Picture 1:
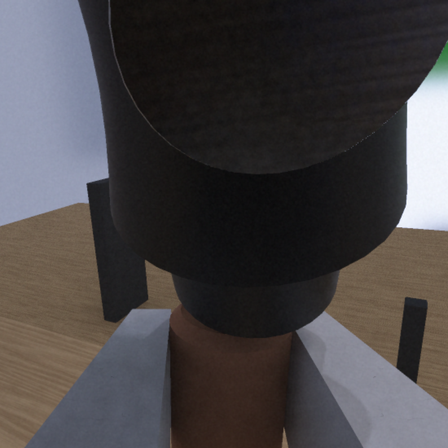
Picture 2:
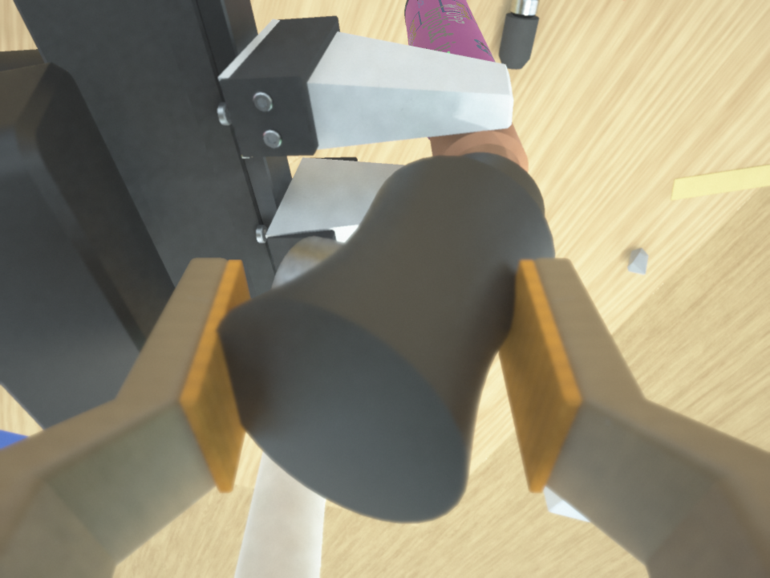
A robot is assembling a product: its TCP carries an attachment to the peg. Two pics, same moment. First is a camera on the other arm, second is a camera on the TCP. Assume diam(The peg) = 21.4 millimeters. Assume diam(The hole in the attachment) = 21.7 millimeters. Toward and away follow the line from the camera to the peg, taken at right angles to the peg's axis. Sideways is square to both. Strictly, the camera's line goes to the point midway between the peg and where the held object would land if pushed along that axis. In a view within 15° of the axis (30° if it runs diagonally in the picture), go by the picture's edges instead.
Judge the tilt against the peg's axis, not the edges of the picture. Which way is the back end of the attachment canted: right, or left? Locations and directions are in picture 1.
It's canted left.
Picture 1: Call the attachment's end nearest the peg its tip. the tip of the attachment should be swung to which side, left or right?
left
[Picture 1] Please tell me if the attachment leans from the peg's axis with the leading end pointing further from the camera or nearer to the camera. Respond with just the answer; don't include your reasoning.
further
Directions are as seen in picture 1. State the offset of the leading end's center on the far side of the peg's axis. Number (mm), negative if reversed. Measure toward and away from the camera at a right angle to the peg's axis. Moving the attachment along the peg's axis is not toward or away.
-0.3
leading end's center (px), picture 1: (252, 270)
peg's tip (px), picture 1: (230, 309)
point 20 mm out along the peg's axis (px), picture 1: (234, 195)
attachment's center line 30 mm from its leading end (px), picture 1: (246, 97)
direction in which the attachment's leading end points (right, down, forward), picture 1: [0.14, 0.71, 0.69]
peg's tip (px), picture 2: (483, 178)
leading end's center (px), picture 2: (484, 209)
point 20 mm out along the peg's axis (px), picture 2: (498, 229)
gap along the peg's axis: 7.6 mm
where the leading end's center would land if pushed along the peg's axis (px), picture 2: (479, 191)
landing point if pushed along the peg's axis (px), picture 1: (250, 311)
